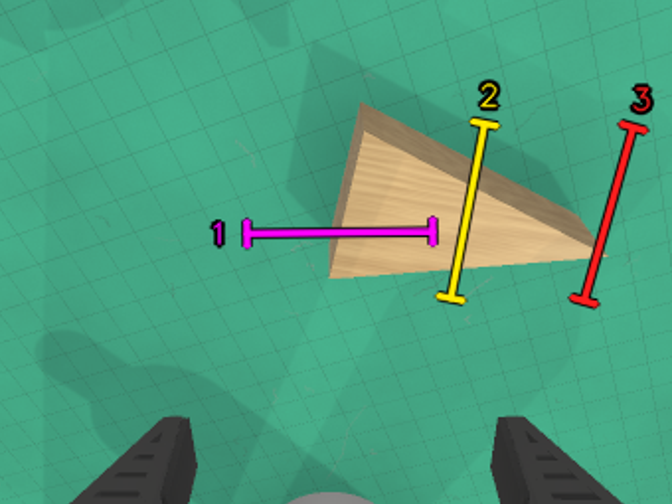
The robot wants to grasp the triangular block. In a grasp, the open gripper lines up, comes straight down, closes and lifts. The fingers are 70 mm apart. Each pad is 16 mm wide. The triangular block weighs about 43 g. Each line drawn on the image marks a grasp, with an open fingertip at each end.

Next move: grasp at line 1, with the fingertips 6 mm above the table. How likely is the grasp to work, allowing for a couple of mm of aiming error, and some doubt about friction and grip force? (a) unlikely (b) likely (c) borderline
a
